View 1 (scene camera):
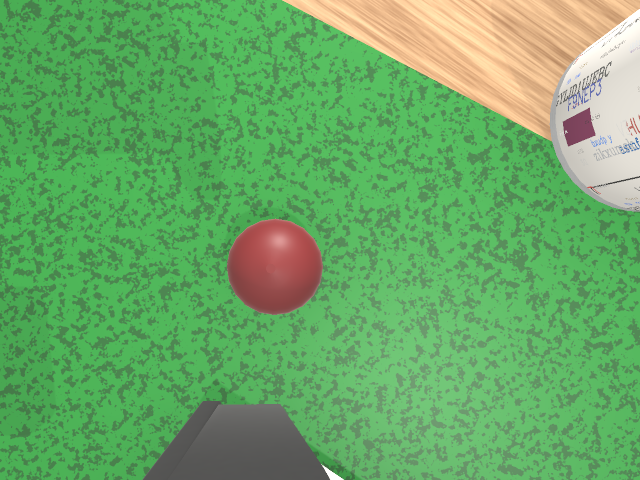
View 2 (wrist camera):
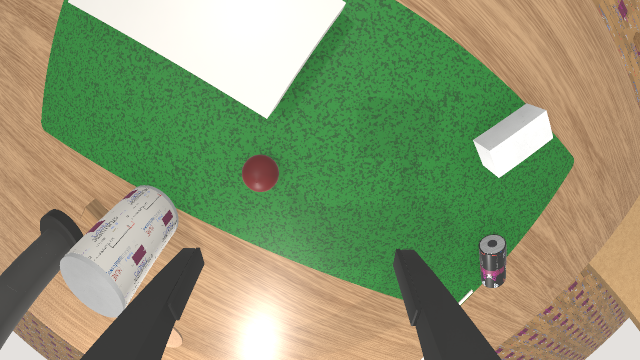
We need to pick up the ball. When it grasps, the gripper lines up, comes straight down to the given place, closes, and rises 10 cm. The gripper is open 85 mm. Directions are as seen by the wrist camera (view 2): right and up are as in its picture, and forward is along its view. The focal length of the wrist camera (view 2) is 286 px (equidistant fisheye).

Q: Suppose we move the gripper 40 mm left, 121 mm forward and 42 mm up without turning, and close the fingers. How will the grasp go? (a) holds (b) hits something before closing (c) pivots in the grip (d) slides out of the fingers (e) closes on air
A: a

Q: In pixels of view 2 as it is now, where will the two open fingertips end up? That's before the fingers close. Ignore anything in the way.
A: [213, 171] and [310, 170]

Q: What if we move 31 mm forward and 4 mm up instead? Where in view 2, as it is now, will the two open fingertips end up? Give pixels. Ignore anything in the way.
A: [224, 234] and [379, 234]

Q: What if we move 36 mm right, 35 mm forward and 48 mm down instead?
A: [291, 319] and [431, 312]

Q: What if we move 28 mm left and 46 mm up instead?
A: [148, 154] and [329, 149]

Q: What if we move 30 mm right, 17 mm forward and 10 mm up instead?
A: [272, 228] and [441, 225]
